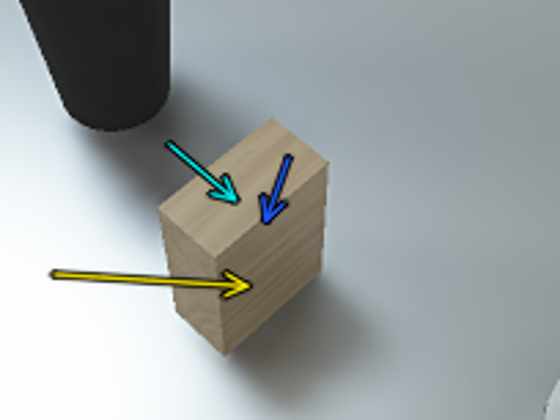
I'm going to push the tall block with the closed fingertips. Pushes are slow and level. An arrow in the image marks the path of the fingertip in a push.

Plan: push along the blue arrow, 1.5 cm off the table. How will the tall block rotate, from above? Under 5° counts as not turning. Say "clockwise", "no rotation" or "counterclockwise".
no rotation
